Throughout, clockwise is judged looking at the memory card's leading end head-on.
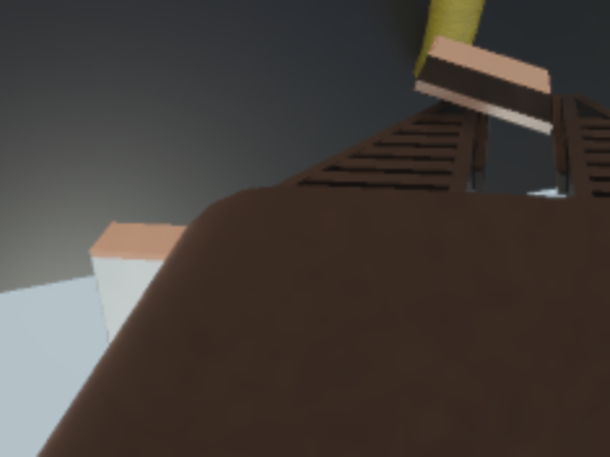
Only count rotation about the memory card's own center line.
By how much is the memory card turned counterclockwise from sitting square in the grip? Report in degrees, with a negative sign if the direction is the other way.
18
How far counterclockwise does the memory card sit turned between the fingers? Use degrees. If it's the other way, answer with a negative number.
18
